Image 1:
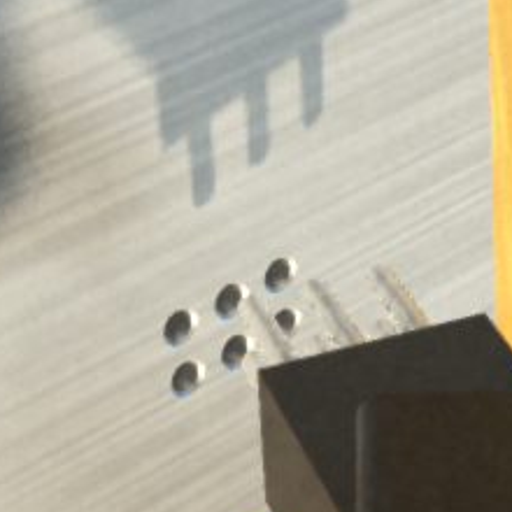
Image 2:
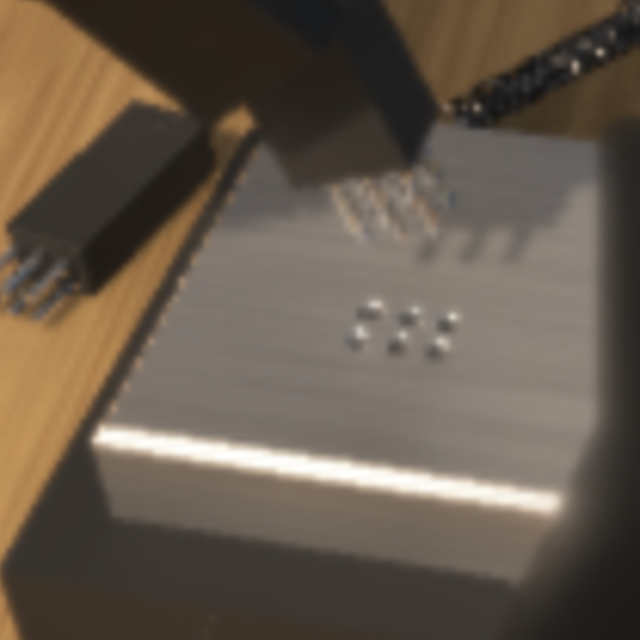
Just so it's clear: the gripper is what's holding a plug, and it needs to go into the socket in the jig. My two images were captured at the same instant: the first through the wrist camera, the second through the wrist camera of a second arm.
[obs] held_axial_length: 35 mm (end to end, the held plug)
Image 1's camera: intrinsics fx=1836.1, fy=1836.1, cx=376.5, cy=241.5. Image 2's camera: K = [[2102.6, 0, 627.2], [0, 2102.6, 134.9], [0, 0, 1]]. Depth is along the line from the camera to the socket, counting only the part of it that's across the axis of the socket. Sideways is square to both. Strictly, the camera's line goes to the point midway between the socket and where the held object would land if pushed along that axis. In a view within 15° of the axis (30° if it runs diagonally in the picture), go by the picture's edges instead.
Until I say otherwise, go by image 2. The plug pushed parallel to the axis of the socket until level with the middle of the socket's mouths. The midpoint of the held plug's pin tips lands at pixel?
x=415, y=291

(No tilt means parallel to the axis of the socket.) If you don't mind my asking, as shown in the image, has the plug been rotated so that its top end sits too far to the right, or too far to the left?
Its top end sits 18.5° too far to the left.

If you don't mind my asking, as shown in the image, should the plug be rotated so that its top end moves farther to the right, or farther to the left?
Its top end should move 18.5° farther to the right.

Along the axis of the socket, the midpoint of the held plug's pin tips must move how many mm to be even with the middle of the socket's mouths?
8.3 mm

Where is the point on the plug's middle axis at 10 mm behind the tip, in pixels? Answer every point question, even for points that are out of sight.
x=357, y=132

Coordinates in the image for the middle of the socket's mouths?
x=403, y=331

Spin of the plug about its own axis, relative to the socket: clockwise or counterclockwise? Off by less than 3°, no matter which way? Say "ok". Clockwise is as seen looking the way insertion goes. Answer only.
ok

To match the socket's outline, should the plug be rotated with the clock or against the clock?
against

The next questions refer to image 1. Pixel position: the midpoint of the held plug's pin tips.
x=316, y=317

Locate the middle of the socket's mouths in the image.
x=234, y=325

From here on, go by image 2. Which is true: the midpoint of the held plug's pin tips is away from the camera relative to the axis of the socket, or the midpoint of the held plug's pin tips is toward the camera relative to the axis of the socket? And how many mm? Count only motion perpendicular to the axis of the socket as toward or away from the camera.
4.8 mm away

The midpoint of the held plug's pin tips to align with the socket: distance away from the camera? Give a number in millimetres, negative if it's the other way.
-4.8

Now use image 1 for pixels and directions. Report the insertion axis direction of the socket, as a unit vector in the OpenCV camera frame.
[-0.66, -0.38, 0.65]

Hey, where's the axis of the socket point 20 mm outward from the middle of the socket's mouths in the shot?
x=483, y=494

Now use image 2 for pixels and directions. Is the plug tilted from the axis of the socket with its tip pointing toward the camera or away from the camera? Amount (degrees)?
7.0° toward

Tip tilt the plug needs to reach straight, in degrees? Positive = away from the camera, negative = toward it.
+7.0°

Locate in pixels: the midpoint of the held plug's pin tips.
x=407, y=221

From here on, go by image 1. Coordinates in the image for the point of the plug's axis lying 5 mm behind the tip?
x=351, y=371

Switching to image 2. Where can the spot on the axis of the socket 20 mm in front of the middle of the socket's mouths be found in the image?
x=380, y=152

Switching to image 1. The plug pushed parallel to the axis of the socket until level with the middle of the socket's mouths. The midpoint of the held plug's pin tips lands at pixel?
x=219, y=255
